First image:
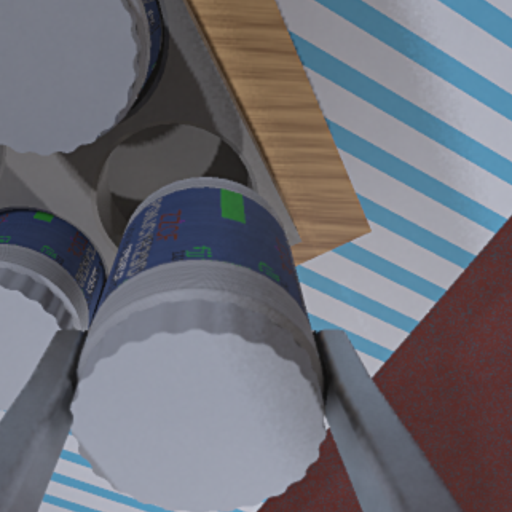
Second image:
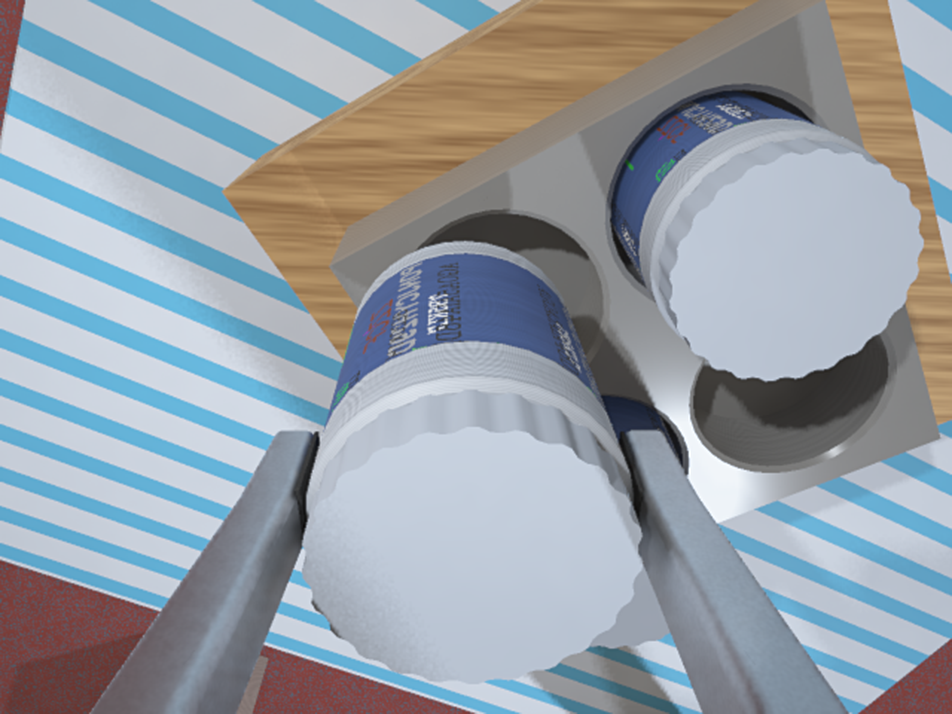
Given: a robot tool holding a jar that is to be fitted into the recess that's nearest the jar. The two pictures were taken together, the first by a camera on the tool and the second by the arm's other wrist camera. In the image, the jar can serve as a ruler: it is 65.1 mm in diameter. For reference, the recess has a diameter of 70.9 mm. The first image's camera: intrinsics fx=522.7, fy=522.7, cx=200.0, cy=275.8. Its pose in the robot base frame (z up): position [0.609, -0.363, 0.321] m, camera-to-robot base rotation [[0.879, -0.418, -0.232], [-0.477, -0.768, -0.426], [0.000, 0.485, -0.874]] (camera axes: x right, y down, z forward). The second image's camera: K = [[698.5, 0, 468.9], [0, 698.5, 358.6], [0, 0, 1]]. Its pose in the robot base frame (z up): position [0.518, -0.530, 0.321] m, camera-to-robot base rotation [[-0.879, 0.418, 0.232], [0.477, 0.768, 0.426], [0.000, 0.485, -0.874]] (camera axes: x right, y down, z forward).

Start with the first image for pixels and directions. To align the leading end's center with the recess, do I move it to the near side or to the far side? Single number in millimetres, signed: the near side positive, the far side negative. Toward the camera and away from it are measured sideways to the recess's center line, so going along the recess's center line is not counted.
6.2

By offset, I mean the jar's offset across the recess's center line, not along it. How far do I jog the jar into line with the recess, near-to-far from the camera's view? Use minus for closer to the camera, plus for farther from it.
-6.2 mm

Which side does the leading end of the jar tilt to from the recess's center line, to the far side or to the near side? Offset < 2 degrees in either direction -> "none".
none
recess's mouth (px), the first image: (175, 205)
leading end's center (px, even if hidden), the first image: (205, 254)
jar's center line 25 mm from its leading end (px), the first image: (203, 287)
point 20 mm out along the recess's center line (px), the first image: (172, 223)
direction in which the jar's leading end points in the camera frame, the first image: [0.03, -0.51, 0.86]
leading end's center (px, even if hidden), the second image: (462, 344)
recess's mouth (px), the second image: (502, 314)
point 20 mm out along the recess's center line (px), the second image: (504, 341)
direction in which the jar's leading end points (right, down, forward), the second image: [-0.03, -0.46, 0.89]
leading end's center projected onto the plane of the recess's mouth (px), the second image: (463, 296)
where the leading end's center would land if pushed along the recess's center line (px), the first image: (204, 219)

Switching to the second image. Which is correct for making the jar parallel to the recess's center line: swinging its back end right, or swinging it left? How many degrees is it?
2 degrees left

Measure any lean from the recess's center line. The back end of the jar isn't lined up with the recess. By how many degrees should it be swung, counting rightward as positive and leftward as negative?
-2°
